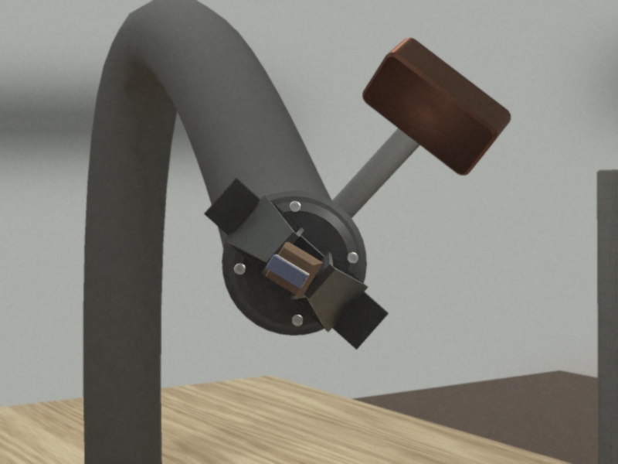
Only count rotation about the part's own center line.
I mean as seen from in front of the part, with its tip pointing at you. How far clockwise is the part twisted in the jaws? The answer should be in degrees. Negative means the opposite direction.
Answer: -10.6
